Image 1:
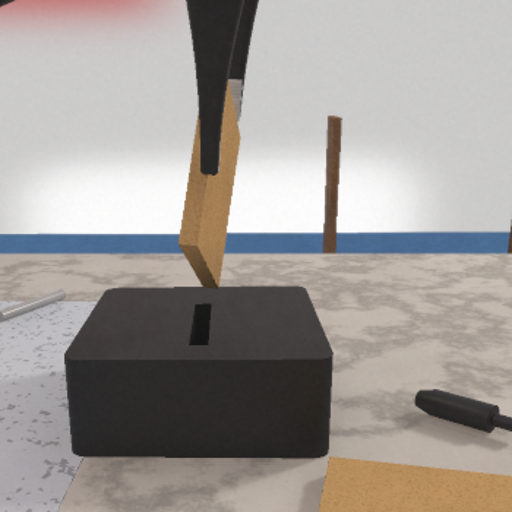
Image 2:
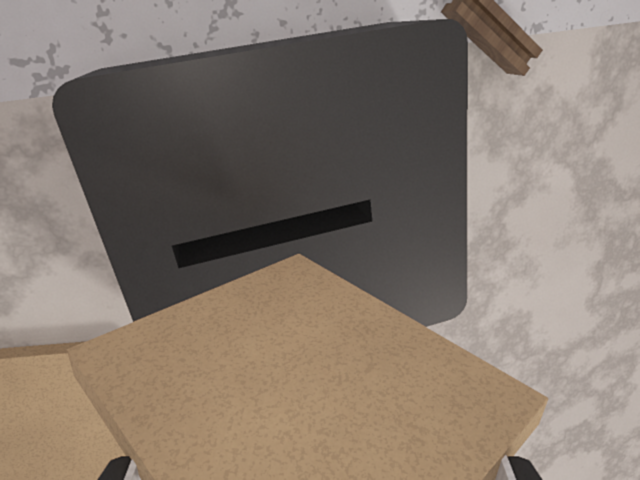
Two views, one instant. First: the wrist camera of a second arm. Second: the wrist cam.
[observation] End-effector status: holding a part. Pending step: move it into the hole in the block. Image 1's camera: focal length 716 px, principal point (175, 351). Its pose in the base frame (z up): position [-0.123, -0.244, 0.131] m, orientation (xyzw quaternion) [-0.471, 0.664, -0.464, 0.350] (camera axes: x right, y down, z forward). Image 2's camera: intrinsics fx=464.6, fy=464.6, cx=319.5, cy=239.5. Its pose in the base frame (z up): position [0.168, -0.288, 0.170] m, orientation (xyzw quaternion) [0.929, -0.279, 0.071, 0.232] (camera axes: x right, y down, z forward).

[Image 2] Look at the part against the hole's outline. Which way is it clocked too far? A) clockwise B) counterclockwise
A
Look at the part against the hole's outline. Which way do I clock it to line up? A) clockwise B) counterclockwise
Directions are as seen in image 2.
B
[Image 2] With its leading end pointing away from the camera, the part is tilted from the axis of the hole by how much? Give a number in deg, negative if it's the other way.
-10
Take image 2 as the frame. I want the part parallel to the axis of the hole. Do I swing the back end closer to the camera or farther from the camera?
Closer
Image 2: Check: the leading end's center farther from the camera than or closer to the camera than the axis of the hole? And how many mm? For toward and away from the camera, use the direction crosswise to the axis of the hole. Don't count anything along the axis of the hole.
Farther, 0.4 mm
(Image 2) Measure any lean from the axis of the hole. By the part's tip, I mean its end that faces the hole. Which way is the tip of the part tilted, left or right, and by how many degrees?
Left, 27 degrees
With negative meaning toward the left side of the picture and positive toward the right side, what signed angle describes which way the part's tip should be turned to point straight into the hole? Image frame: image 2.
+27°
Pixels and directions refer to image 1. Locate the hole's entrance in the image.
(201, 322)
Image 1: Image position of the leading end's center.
(200, 268)
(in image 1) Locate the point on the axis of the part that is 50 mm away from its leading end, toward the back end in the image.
(218, 149)
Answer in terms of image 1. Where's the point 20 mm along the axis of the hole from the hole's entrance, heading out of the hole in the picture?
(200, 277)
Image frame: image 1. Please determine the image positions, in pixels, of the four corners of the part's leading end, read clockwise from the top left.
(177, 244), (197, 245), (218, 289), (203, 287)
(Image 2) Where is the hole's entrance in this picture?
(277, 232)
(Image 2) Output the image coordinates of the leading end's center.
(203, 304)
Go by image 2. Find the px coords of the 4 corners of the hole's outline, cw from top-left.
(171, 245), (370, 199), (372, 221), (178, 268)
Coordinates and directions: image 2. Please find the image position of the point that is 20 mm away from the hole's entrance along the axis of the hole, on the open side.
(290, 261)
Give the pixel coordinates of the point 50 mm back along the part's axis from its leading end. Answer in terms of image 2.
(355, 434)
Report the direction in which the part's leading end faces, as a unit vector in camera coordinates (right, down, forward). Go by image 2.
[-0.69, -0.36, 0.63]
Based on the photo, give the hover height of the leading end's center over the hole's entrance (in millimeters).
29.2 mm
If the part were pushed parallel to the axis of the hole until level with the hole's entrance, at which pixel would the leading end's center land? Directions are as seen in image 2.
(199, 254)
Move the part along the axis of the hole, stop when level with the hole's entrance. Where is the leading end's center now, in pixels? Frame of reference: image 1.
(201, 339)
